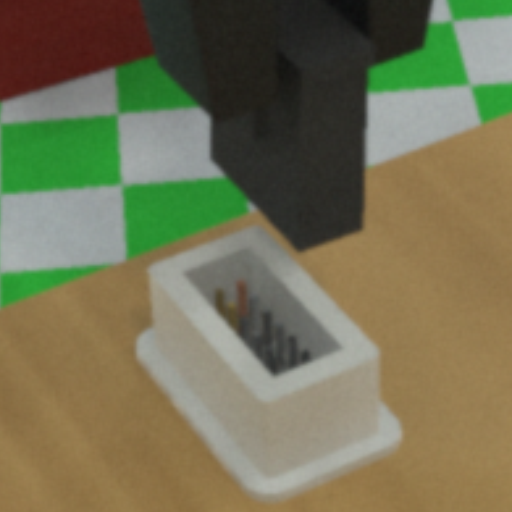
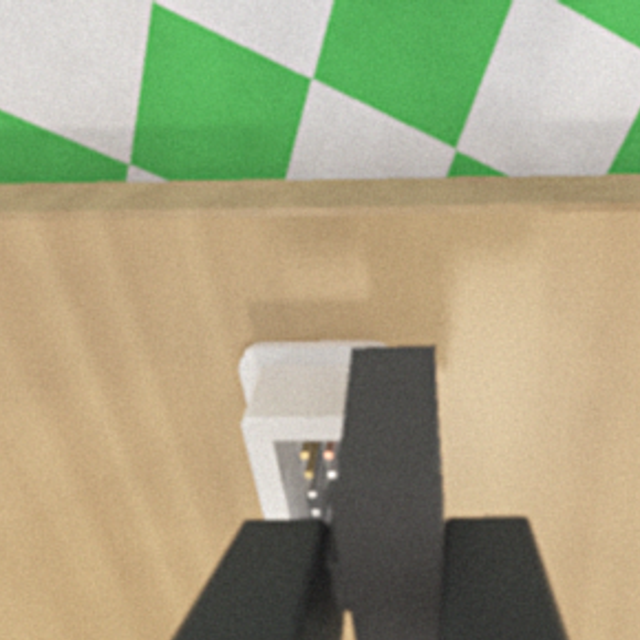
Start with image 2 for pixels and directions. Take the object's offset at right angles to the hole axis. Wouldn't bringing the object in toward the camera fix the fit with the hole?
No
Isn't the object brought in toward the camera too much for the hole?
Yes
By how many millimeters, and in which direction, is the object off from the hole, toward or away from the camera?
13.6 mm toward the camera
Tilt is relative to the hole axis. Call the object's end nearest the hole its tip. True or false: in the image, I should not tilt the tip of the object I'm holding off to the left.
True
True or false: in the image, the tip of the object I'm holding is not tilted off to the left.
False
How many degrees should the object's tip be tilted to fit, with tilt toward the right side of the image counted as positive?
2°
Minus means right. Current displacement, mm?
-6.5 mm
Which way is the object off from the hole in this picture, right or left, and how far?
Right, 6.5 mm
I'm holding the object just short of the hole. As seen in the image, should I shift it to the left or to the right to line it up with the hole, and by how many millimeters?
To the left, 6.5 mm
